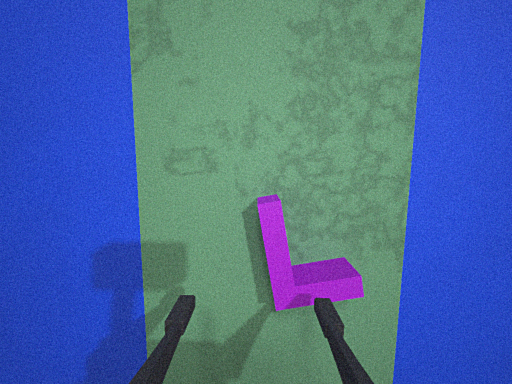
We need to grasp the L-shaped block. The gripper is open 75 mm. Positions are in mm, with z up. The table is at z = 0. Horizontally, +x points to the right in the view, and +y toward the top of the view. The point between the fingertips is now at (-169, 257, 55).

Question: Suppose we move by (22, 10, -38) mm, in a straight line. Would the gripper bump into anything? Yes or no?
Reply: Yes

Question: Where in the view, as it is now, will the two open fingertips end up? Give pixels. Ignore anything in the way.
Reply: (235, 261) and (330, 263)

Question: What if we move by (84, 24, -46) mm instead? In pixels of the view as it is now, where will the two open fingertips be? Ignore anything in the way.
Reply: (312, 241) and (404, 243)

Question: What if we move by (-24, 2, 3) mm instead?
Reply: (156, 301) and (276, 303)
